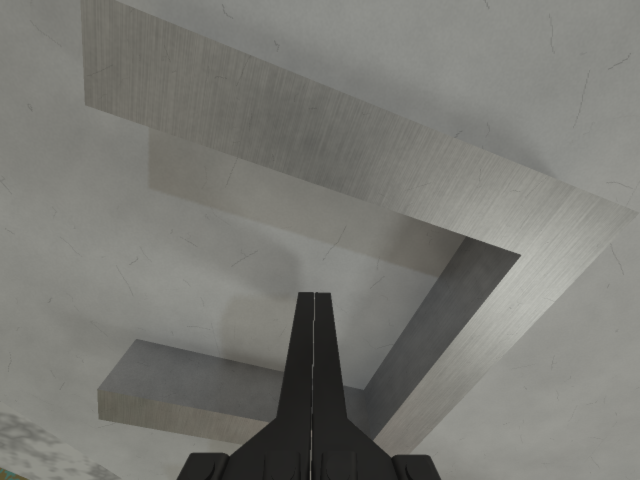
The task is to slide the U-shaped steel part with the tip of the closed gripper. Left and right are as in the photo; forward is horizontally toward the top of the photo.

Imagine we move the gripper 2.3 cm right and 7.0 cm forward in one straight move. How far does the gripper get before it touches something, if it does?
About 4.1 cm
